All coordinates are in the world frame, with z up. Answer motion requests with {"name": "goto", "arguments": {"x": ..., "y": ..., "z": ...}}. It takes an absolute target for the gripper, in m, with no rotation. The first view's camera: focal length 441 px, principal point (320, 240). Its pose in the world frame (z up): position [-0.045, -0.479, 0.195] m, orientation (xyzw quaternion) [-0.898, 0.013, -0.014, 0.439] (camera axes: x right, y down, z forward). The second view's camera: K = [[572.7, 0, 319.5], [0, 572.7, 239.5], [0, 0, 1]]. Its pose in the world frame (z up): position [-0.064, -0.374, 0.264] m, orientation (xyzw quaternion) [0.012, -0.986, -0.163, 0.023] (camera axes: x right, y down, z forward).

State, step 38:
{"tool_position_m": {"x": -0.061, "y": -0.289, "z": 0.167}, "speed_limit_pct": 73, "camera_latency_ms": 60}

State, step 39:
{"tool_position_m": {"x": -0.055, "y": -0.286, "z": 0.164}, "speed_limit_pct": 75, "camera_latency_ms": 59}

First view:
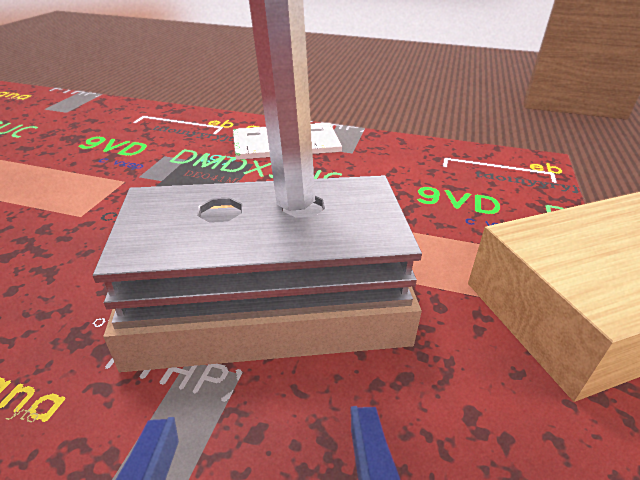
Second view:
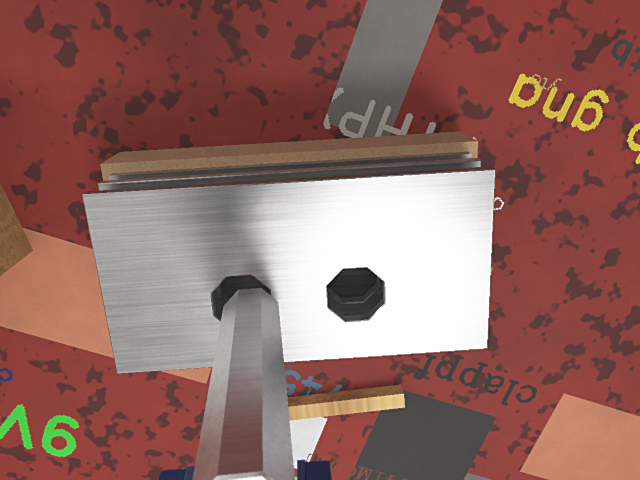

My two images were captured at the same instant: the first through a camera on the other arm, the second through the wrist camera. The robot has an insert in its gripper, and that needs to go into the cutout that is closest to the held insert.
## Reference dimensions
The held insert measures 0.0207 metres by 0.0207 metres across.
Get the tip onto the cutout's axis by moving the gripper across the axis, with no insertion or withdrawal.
{"name": "goto", "arguments": {"x": -0.051, "y": -0.290, "z": 0.164}}
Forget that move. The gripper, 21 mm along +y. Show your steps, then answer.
Now at {"x": -0.055, "y": -0.286, "z": 0.164}
Move by {"x": 0.000, "y": 0.021, "z": 0.000}
x: -0.055 + 0.000 = -0.055
y: -0.286 + 0.021 = -0.265
z: 0.164 + 0.000 = 0.164
So: {"name": "goto", "arguments": {"x": -0.055, "y": -0.265, "z": 0.164}}
